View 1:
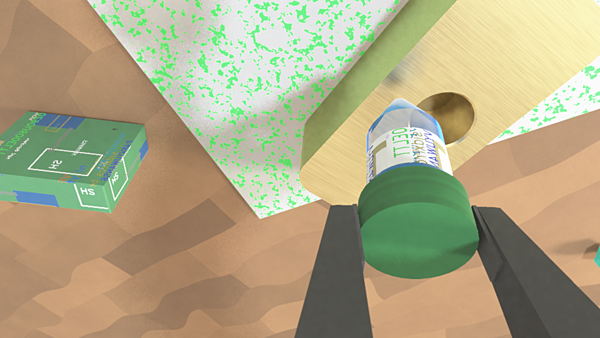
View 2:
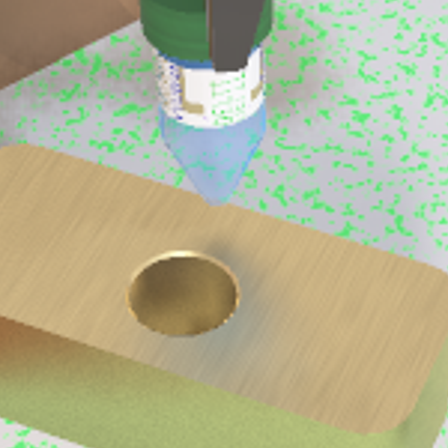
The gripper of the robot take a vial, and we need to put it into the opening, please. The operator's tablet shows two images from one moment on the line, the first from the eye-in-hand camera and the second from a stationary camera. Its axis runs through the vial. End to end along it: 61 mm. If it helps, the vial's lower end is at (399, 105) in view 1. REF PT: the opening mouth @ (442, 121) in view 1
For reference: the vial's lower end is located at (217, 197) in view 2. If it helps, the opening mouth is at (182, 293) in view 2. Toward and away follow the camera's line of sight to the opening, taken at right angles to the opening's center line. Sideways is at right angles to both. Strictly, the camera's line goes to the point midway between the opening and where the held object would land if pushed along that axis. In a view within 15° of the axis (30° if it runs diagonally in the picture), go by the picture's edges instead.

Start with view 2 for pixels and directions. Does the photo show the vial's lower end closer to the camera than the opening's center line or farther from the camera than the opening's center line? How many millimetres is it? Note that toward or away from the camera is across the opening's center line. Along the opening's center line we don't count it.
20.4 mm farther
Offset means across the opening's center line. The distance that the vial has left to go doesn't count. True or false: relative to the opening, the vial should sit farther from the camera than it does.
False
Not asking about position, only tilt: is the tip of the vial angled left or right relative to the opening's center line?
Right
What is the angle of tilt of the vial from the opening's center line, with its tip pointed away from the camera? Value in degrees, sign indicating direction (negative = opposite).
-3
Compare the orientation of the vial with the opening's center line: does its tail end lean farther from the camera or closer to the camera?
Farther
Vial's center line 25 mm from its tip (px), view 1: (404, 149)
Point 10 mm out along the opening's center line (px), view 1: (447, 137)
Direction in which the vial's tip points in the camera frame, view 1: [0.12, -0.64, 0.76]
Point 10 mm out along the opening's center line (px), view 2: (181, 261)
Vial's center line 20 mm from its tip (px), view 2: (213, 128)
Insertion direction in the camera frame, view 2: [0.01, 0.69, 0.72]
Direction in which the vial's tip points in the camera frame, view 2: [0.04, 0.73, 0.69]
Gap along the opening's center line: 8.5 mm
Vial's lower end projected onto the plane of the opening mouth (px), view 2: (217, 224)
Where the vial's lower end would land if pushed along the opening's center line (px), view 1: (396, 93)
